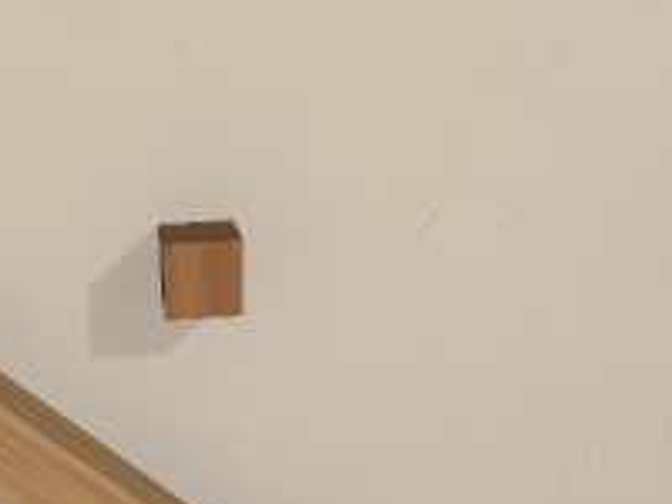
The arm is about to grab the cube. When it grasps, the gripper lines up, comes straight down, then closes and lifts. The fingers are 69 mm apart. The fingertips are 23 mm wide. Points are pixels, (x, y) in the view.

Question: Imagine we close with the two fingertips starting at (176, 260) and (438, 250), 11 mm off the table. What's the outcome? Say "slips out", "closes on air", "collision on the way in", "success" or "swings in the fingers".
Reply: collision on the way in
